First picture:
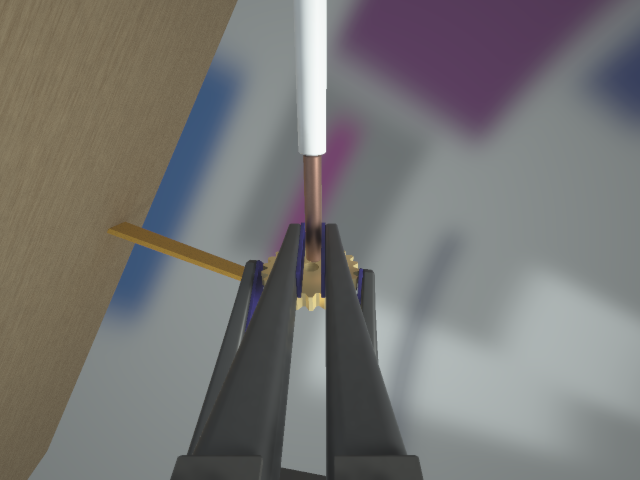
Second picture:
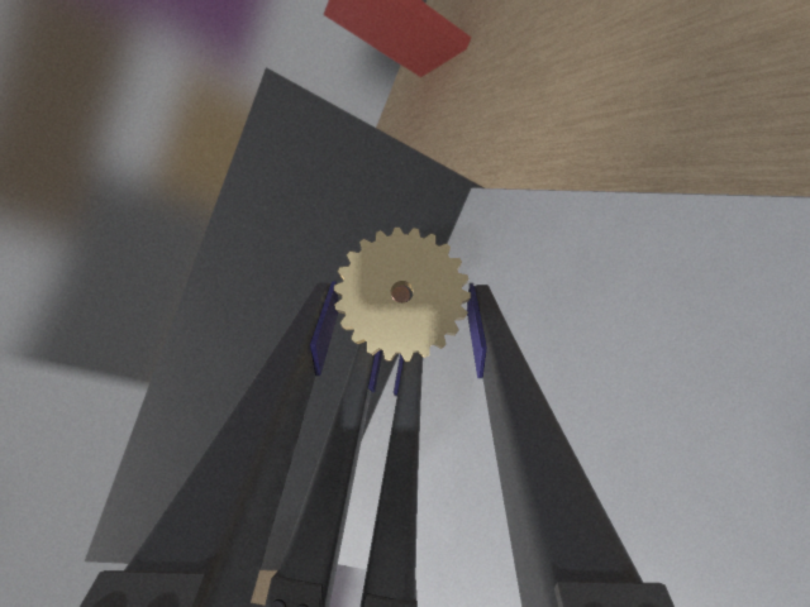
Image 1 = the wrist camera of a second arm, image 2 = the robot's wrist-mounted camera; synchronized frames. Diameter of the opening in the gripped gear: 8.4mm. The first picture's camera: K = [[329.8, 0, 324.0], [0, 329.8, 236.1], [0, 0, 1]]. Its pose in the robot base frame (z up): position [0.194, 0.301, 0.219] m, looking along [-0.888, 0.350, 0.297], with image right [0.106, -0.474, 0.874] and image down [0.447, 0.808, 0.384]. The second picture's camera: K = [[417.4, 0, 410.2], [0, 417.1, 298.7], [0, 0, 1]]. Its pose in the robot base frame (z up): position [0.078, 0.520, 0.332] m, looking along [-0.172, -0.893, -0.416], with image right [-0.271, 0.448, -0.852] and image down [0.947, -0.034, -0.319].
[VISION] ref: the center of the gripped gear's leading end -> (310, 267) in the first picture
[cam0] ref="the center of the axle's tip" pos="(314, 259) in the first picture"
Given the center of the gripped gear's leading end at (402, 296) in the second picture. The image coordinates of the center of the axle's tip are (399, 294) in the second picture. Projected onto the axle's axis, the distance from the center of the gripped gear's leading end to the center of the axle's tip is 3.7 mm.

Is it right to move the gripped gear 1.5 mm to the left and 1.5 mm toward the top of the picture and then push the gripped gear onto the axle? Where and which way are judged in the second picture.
Yes. It's already straight, so go ahead.
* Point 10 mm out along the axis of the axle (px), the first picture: (314, 276)
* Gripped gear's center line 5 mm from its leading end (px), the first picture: (310, 275)
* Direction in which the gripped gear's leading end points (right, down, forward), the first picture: [0.00, -0.89, -0.46]
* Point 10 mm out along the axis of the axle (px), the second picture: (398, 288)
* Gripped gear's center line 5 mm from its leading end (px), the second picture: (402, 293)
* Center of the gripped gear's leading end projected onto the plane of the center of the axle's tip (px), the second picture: (403, 297)
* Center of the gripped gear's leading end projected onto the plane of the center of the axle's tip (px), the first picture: (310, 260)
